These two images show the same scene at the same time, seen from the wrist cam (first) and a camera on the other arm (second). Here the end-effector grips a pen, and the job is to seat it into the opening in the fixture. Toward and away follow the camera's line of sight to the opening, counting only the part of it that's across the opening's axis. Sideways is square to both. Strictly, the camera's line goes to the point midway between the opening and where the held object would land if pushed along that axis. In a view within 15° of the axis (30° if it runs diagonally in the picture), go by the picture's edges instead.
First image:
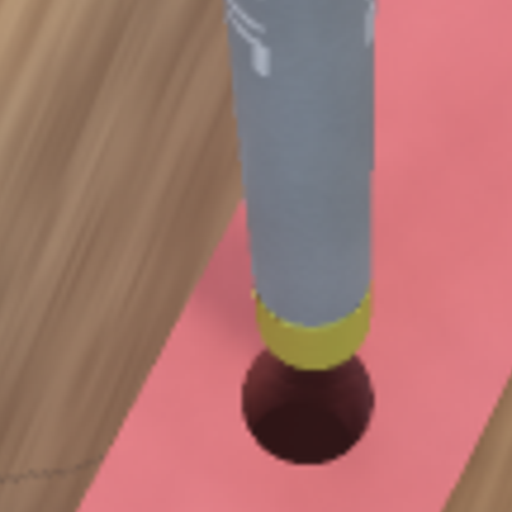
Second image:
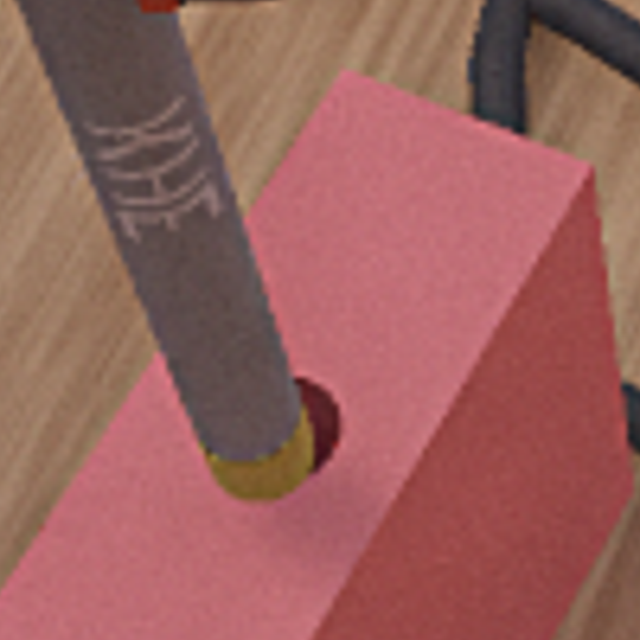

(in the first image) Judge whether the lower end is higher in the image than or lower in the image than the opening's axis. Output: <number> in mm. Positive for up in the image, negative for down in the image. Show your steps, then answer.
Lower end at (314, 319), opening at (307, 399)
Gap along the axis ≈ 5.3 mm
Pushed straight in, it lands at (312, 330)
Its miss has a component of 69.1 px up in the image
Scale that way ≈ 13.07 px/mm
Offset = 69.1 / 13.07 = 5.3 mm
=> +5.3

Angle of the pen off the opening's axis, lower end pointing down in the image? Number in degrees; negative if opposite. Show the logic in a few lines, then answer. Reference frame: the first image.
Lower end at (314, 319)
50 mm back along its center line: (302, 49)
If it were straight, that would be at (331, 186)
The difference has a component of 140.2 px up in the image
At about 16.97 px/mm, that's 140.2 / 16.97 = 8.3 mm
Its back end leans asin(8.3 / 50) = 10° that way, so its lower end points down in the image
=> +10
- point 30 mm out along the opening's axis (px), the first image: (315, 342)
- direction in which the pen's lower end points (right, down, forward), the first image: [0.03, 0.32, 0.95]
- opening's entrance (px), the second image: (280, 429)
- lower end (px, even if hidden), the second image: (262, 456)
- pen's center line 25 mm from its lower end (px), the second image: (221, 344)
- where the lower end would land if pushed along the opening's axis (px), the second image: (272, 487)

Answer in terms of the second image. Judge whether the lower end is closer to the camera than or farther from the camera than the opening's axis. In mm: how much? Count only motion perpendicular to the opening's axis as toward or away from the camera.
4.9 mm closer

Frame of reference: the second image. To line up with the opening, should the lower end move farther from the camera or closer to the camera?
farther
